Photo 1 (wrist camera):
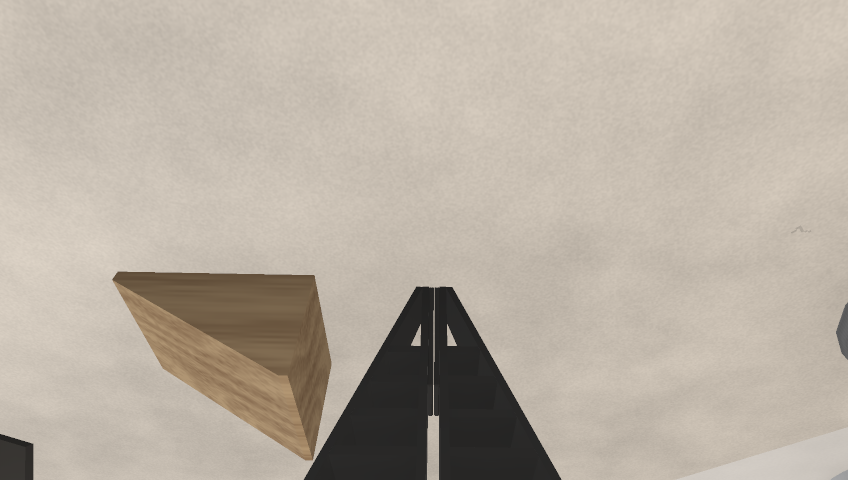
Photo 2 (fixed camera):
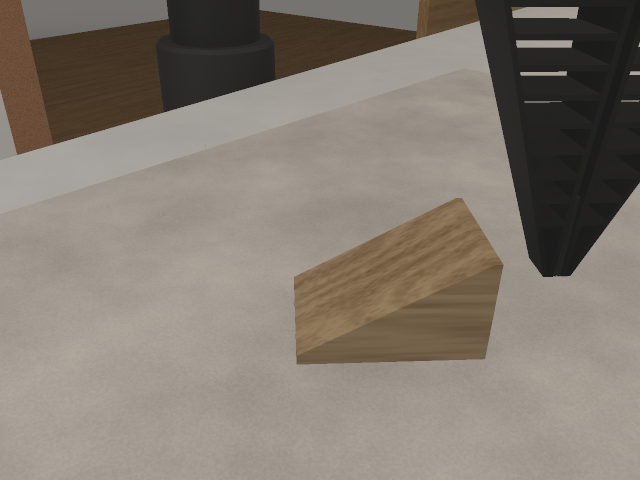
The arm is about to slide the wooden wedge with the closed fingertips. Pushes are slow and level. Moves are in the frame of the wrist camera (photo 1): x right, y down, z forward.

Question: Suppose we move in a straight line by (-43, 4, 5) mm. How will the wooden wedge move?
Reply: It slides, and turns counterclockwise by about 15° (seen from above).

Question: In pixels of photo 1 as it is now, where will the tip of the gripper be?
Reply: (267, 315)
